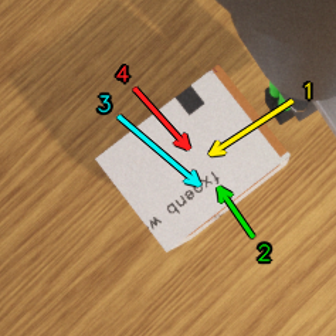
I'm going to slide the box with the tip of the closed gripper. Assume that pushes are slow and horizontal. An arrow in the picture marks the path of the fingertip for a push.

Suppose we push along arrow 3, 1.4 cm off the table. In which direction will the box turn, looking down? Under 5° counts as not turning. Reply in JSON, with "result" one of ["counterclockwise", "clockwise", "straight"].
{"result": "counterclockwise"}
